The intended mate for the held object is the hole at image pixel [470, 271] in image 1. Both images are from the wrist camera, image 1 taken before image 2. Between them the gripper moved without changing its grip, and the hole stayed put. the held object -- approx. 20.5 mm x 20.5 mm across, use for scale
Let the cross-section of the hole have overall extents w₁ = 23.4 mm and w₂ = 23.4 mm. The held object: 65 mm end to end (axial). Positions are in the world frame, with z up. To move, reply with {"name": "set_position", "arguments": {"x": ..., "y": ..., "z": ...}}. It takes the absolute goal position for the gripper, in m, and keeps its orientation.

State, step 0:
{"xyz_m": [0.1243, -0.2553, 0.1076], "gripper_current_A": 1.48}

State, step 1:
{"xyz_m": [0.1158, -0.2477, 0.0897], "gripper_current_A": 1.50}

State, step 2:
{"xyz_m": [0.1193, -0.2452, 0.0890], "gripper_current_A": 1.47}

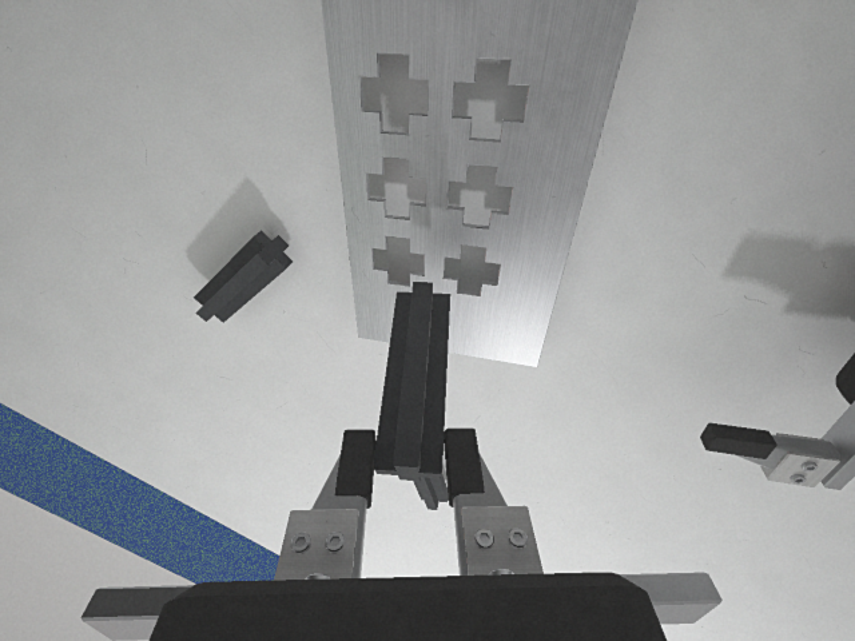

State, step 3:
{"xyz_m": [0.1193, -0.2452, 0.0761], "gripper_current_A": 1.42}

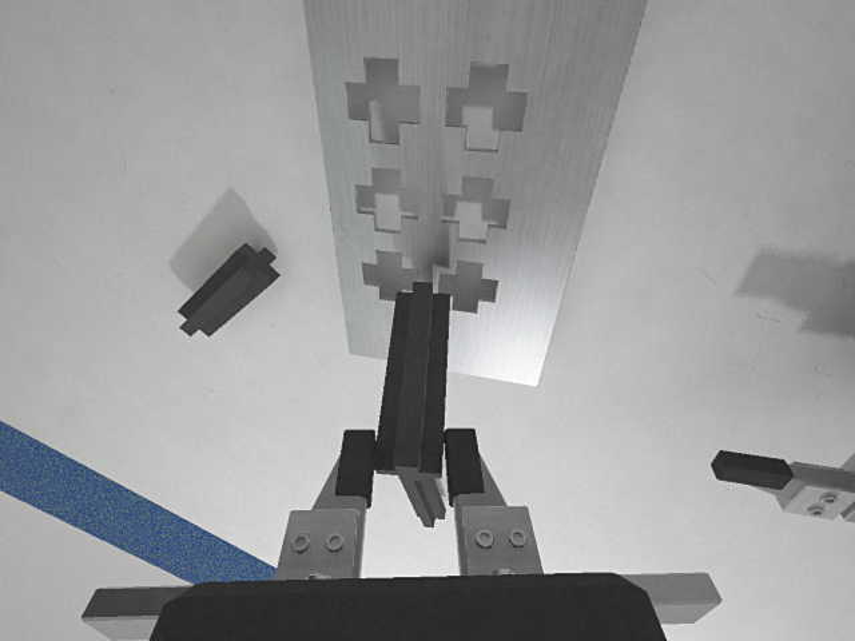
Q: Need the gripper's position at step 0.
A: [0.1243, -0.2553, 0.1076]
